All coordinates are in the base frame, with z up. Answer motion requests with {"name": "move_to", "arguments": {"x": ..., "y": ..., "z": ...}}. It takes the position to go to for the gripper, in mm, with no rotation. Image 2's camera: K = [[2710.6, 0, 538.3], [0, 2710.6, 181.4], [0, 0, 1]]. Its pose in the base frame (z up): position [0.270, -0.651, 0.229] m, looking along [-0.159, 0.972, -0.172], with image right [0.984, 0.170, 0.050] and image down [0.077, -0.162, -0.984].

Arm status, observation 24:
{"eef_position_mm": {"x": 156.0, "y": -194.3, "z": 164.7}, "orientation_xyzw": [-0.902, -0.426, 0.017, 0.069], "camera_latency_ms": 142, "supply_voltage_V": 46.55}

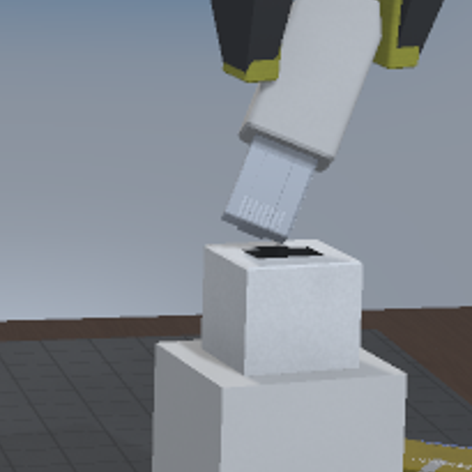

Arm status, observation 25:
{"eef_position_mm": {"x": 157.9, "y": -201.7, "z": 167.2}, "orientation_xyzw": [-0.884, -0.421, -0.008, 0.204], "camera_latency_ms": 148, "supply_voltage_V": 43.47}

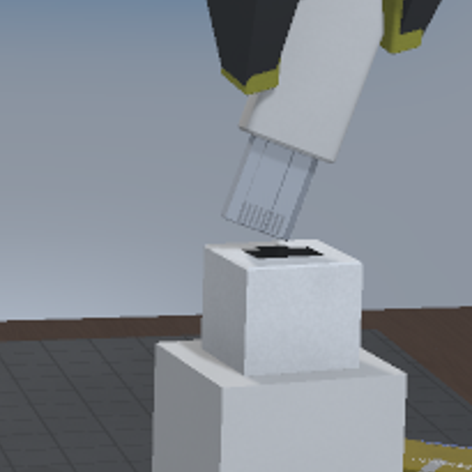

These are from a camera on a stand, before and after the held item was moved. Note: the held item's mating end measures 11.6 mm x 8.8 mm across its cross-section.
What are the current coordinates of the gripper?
{"x": 157.9, "y": -201.7, "z": 167.2}
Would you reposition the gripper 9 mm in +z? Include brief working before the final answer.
Now at {"x": 157.9, "y": -201.7, "z": 167.2}
Move by {"x": 0.0, "y": 0.0, "z": 9.0}
x: 157.9 + 0.0 = 157.9
y: -201.7 + 0.0 = -201.7
z: 167.2 + 9.0 = 176.2
Answer: {"name": "move_to", "arguments": {"x": 157.9, "y": -201.7, "z": 176.2}}
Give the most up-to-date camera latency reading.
148 ms
